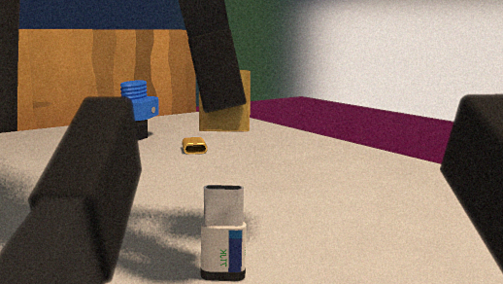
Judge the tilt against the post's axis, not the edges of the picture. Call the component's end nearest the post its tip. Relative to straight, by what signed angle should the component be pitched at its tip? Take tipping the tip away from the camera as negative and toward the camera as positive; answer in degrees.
-14°
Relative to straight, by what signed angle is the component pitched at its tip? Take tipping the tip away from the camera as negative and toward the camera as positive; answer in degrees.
+14°
